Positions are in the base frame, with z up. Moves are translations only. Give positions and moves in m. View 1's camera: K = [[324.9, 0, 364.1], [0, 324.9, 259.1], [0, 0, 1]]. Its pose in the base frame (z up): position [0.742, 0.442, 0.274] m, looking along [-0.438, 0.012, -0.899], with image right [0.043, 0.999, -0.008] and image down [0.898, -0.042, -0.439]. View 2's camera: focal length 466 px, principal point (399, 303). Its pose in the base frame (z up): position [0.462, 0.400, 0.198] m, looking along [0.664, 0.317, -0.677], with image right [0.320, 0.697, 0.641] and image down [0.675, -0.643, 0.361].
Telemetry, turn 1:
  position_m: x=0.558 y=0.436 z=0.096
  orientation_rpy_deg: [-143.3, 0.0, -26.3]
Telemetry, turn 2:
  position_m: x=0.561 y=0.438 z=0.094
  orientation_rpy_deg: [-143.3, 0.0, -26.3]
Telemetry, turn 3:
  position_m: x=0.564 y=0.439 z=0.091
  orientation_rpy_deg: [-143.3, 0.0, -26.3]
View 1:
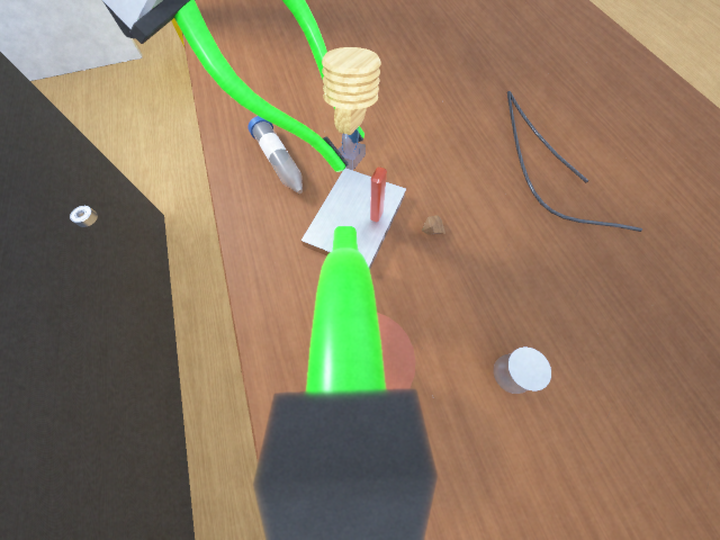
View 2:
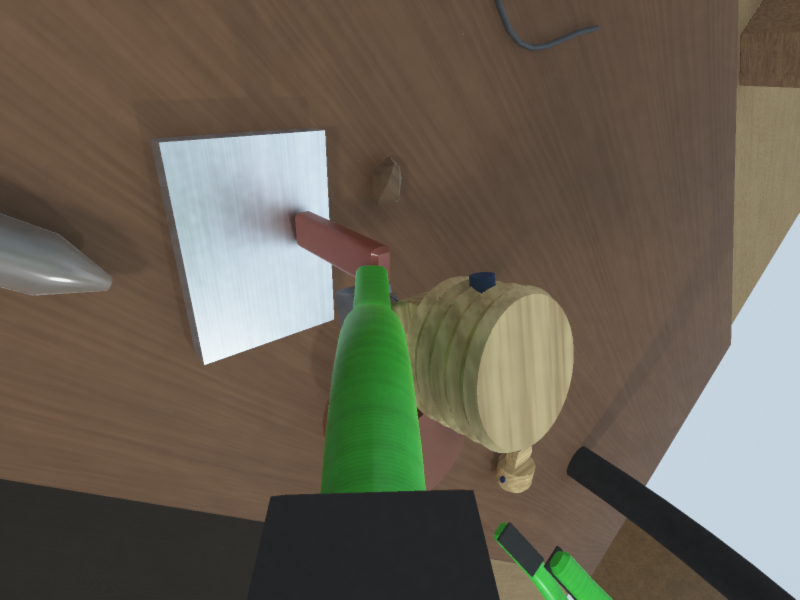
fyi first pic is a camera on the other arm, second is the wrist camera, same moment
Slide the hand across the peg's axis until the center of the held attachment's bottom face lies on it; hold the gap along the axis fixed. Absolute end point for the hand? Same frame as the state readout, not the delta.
x=0.566 y=0.461 z=0.091
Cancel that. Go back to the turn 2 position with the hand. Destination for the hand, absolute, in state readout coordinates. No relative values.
x=0.561 y=0.438 z=0.094
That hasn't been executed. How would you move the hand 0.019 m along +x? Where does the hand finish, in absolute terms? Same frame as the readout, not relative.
x=0.583 y=0.439 z=0.091
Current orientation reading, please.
[-143.3, 0.0, -26.3]
